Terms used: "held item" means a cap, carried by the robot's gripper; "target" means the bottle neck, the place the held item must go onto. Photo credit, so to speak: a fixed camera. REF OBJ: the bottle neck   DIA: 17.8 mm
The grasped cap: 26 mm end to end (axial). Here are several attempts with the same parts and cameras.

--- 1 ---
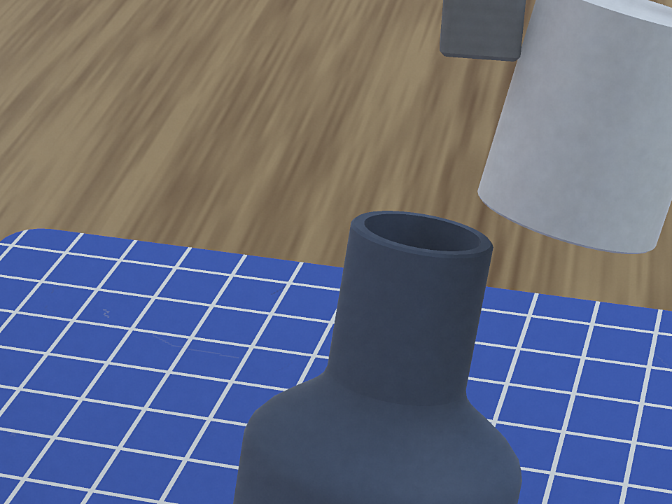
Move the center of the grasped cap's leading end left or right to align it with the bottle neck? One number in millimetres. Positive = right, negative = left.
-16.6

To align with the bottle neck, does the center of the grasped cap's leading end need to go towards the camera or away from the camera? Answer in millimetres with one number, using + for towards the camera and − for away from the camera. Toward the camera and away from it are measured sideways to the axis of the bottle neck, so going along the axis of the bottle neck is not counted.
-5.0
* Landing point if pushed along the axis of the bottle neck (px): (555, 268)
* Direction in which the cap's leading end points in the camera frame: [-0.26, 0.92, 0.29]

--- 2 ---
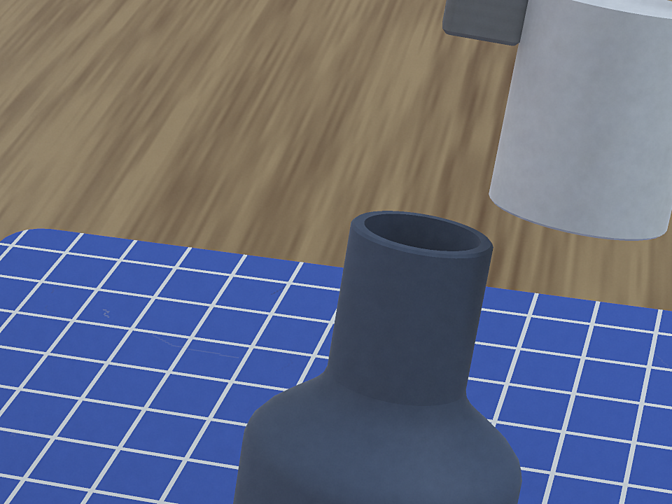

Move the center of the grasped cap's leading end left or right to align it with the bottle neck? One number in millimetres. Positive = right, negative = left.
-18.0

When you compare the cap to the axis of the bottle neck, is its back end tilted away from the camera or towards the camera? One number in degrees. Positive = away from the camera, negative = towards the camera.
0
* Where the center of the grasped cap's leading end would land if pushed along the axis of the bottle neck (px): (567, 257)
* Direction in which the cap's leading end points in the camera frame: [-0.16, 0.95, 0.28]

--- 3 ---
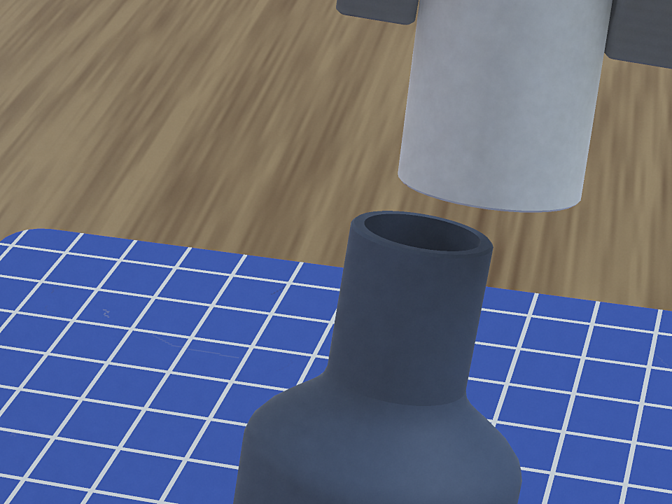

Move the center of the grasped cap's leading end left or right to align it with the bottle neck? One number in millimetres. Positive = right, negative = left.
-6.9

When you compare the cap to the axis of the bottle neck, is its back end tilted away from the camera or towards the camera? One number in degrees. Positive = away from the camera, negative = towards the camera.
0

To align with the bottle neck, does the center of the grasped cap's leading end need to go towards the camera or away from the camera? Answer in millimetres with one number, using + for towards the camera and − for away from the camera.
-4.6
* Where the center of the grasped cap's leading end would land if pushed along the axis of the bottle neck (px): (476, 252)
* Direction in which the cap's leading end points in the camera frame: [-0.11, 0.95, 0.28]

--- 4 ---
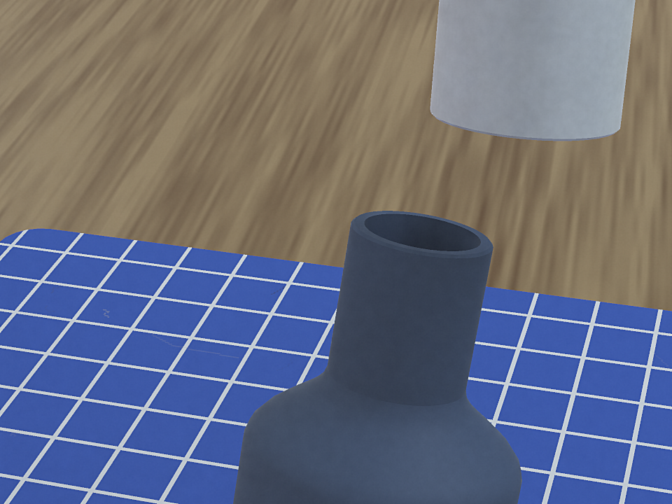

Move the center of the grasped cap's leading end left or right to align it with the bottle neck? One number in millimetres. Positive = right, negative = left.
-9.5

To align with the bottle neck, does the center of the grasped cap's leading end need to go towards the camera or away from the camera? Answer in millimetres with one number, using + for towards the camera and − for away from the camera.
-7.9
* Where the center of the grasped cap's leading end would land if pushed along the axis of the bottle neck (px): (496, 263)
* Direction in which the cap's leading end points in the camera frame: [-0.07, 0.96, 0.28]

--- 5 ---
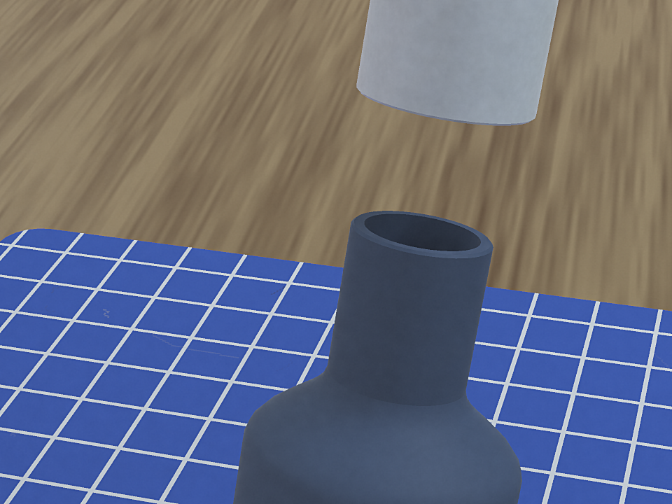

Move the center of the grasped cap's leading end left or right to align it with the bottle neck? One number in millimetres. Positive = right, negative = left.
0.0

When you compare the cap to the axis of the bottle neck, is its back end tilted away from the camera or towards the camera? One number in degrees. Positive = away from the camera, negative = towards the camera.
0

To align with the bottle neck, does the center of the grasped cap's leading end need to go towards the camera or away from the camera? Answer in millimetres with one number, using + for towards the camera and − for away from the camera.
0.0
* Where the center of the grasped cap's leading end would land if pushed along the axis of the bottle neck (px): (422, 231)
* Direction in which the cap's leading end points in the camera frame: [-0.15, 0.95, 0.29]
